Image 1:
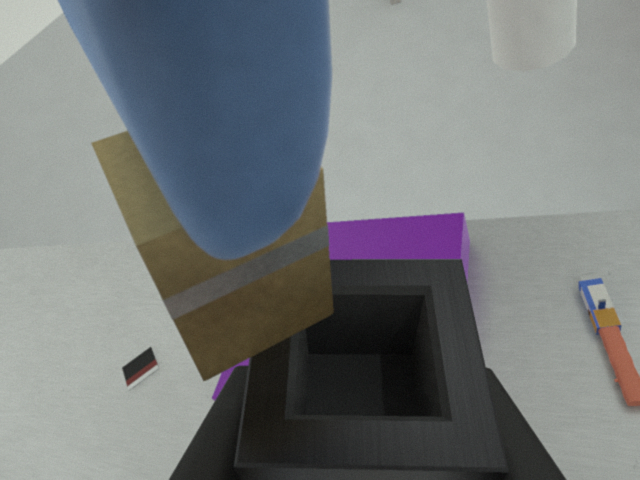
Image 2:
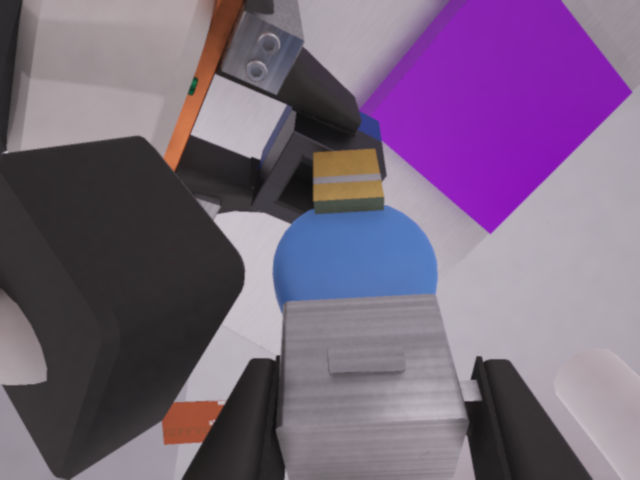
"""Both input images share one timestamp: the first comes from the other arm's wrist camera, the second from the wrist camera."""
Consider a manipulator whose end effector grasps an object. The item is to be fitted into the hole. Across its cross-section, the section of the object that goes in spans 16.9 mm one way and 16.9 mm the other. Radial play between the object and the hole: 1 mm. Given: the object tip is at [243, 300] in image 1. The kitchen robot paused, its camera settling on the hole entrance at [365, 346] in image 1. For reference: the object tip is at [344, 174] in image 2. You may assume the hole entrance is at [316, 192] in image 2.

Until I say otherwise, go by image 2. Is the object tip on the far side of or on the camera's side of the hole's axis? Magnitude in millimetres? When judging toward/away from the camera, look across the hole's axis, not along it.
Camera's side, 13 mm
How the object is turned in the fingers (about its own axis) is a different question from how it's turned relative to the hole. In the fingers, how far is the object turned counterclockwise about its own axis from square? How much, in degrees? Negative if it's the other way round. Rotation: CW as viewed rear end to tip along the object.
0
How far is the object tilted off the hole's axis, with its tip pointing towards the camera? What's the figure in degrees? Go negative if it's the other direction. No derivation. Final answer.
0
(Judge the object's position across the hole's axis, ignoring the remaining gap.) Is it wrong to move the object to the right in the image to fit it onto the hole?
Yes
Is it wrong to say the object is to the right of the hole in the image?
No
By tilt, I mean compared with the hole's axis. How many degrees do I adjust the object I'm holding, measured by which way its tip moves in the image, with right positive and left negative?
2°
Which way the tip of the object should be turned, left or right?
It should be turned to the right.
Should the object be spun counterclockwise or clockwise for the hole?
Clockwise
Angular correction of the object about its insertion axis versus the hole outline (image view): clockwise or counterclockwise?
clockwise
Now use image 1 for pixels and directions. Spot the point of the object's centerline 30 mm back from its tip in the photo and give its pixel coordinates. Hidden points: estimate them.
[179, 84]
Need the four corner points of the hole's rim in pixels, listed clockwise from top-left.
[301, 290], [425, 290], [443, 413], [292, 411]
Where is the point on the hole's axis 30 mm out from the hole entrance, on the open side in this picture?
[374, 183]
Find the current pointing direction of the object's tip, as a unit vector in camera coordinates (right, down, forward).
[0.06, 0.69, 0.72]
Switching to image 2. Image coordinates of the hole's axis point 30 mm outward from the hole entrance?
[313, 258]
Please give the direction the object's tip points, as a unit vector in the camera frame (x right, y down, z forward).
[-0.01, -0.66, 0.75]
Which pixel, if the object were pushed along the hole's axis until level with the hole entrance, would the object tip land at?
[344, 157]
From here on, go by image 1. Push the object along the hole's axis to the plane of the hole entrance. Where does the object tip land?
[253, 338]
